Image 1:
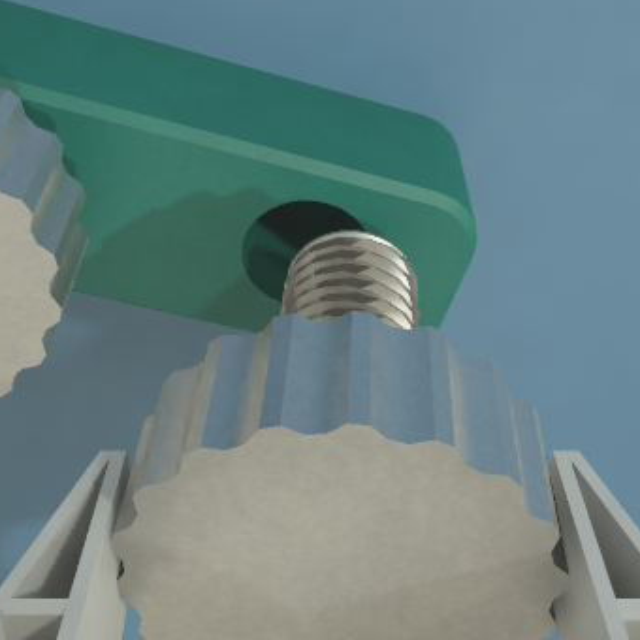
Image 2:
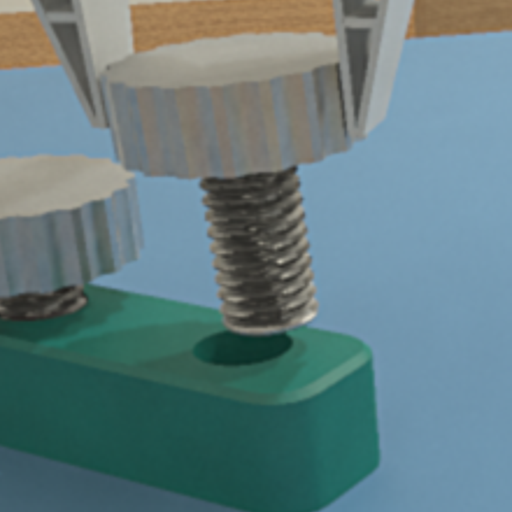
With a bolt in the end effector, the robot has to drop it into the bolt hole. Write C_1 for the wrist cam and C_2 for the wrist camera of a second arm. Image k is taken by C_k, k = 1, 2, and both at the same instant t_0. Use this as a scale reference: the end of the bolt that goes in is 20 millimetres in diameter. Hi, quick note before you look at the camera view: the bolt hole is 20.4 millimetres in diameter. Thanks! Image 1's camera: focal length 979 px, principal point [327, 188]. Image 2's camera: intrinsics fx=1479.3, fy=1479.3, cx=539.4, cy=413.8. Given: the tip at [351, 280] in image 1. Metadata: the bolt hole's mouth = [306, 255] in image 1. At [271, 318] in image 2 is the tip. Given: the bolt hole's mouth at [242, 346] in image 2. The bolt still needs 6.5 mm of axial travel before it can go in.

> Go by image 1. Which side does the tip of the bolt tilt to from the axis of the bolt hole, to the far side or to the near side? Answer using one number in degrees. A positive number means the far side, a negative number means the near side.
-0.2
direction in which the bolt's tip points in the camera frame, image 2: [0.07, 0.90, 0.43]
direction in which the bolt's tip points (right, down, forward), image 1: [0.05, -0.53, 0.84]
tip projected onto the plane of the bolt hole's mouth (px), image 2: [274, 348]

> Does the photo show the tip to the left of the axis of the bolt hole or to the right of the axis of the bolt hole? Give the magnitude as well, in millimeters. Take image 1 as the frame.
right, 6.8 mm
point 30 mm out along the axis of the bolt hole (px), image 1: [302, 391]
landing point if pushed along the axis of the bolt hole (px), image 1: [350, 255]
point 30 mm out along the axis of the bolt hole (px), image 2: [226, 205]
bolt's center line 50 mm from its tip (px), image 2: [232, 71]
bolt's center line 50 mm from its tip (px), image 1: [338, 566]

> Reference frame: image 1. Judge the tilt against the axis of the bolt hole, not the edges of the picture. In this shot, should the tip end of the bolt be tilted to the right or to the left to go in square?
It should be tilted to the left.

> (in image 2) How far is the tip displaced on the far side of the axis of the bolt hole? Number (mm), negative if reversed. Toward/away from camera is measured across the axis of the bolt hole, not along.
-2.6

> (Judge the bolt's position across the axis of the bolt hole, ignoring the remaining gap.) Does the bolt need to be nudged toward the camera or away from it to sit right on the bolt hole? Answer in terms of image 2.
Away from it
